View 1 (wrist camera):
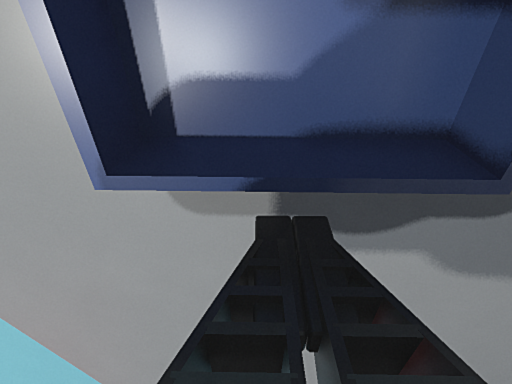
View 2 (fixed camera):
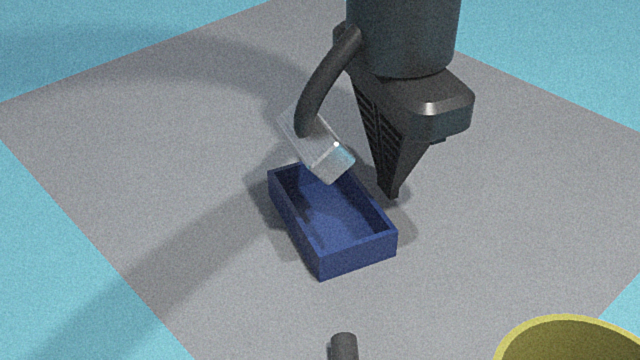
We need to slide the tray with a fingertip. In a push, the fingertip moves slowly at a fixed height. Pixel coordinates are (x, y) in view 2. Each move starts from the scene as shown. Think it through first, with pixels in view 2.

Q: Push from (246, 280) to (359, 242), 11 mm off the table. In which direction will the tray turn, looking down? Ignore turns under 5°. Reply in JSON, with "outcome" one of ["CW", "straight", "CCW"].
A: Center of mass: (329, 215)
Looking along the push, its line passes 35 mm right of the center of mass.
Pushing on the right turns it counterclockwise.
Answer: {"outcome": "CCW"}

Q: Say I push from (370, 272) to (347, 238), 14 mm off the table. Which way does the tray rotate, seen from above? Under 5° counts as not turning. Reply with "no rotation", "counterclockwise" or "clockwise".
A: Center of mass: (329, 215)
The line of the push goes through the center of mass.
That leaves almost no lever to turn it.
Answer: no rotation
